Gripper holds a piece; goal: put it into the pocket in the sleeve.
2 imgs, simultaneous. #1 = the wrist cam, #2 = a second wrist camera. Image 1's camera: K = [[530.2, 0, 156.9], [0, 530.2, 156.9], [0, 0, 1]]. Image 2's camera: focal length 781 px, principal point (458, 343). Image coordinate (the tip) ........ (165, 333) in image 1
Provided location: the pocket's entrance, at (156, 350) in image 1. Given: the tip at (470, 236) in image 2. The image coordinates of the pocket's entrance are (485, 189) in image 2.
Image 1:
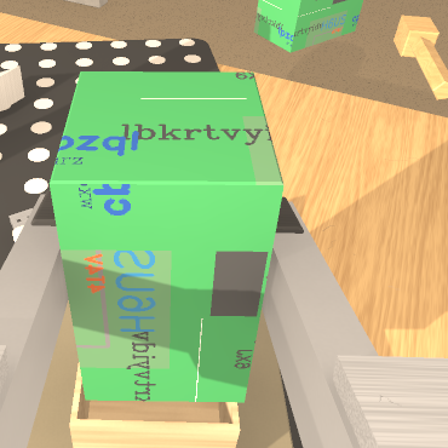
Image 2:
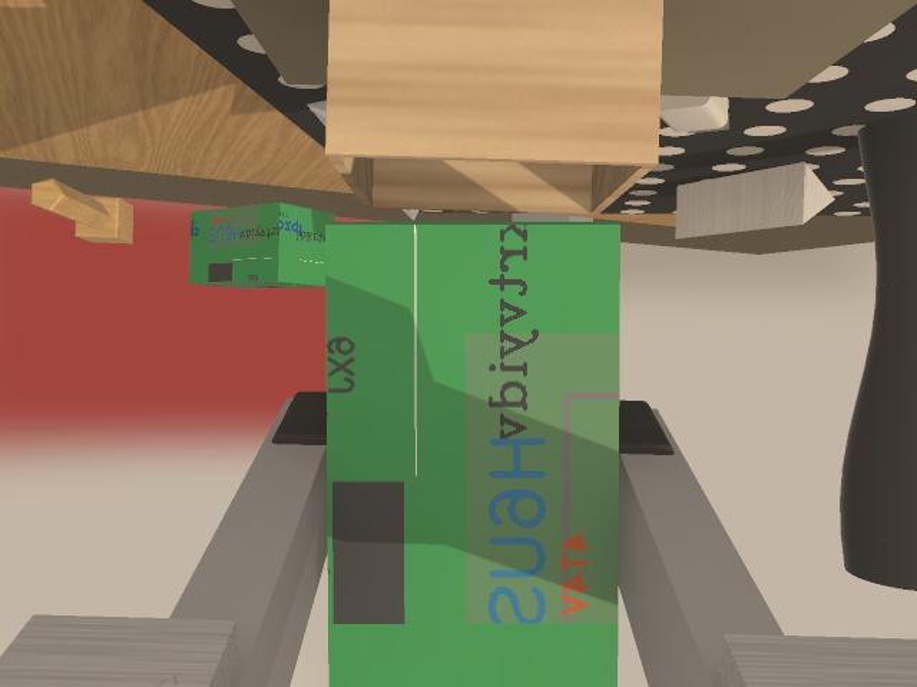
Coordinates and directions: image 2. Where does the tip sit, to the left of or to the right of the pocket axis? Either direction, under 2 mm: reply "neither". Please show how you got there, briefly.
Tip at (470, 236), pocket at (485, 189)
Gap along the axis ≈ 8.1 mm
Pushed straight in, it lands at (471, 190)
Its miss has a component of 14.2 px left
Scale that way ≈ 5.76 px/mm
Offset = 14.2 / 5.76 = 2.5 mm
=> Left
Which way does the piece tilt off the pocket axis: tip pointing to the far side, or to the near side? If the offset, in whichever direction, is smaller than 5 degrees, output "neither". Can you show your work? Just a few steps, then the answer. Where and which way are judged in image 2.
Tip at (470, 236)
50 mm back along its center line: (470, 520)
If it were straight, that would be at (461, 522)
The difference has a component of 1.8 px to the far side
At about 1.35 px/mm, that's 1.8 / 1.35 = 1.3 mm
Its rear end leans asin(1.3 / 50) = 1° that way, so its tip points to the near side
=> neither
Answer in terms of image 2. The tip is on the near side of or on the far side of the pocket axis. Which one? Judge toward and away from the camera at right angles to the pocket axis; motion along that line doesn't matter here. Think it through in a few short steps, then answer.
Image 2: tip at (470, 236), pocket at (485, 189)
Image 1: tip at (165, 333), pocket at (156, 350)
Let g be the gap along the axis, d the offset away from image 2's camera, and s the offset to the right in image 2
s ≈ -2.5 mm
In image 2 it looks 8.1 mm out along the axis: 0.98 g + 0.18 d = 8.1
In image 1 it looks 5.0 mm out along the axis: 0.52 g + 0.85 d - 0.04 s = 5.0
Solving: g = 8.1 mm, d = 0.8 mm
=> Far side
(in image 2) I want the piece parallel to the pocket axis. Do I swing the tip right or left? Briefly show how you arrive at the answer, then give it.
Tip at (470, 236)
50 mm back along its center line: (470, 520)
If it were straight, that would be at (461, 522)
The difference has a component of 8.5 px right
At about 5.69 px/mm, that's 8.5 / 5.69 = 1.5 mm
Its rear end leans asin(1.5 / 50) = 2° that way, so its tip points left
=> Right
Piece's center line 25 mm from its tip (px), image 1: (165, 279)
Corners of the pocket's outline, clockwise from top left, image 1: (93, 290), (221, 294), (233, 423), (76, 419)
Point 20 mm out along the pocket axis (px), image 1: (158, 312)
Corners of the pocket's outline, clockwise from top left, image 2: (339, 156), (643, 165), (590, 213), (372, 206)
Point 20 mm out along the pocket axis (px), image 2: (482, 305)
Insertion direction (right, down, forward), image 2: [0.03, -1.00, -0.01]
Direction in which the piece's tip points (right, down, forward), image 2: [0.00, -1.00, -0.04]
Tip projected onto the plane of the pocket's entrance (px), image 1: (164, 347)
